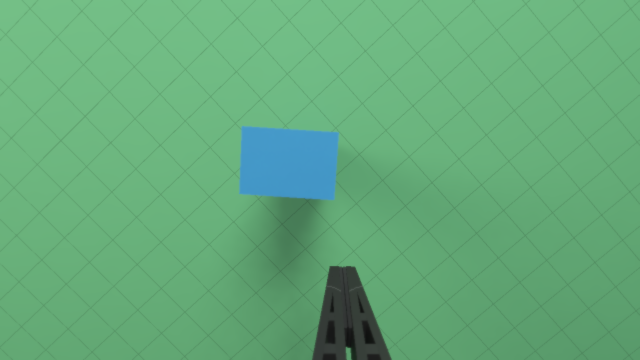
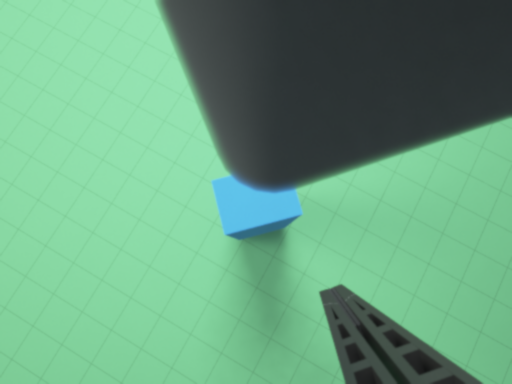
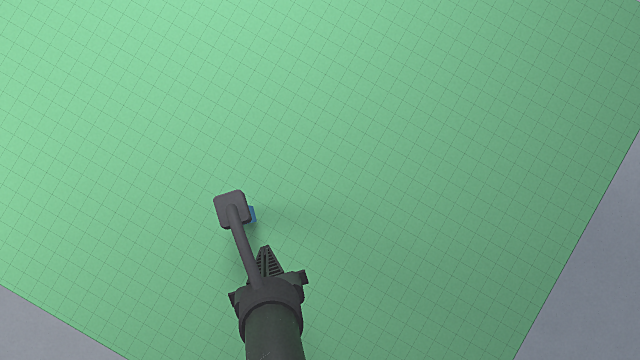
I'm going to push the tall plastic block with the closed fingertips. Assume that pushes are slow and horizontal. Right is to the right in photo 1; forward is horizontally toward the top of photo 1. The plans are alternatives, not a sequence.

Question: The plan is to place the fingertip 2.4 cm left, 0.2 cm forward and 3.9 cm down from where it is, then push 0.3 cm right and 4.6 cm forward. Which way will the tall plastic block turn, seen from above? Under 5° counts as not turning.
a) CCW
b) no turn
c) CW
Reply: b

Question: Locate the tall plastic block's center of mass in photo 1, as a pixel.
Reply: (299, 160)

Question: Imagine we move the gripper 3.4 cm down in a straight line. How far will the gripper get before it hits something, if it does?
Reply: All the way

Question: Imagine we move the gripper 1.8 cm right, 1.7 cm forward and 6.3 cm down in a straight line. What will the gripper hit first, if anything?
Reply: The table

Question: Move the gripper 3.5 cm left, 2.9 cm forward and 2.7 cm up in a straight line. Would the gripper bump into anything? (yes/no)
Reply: no

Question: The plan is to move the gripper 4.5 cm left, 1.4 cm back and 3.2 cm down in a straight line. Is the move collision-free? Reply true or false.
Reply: true
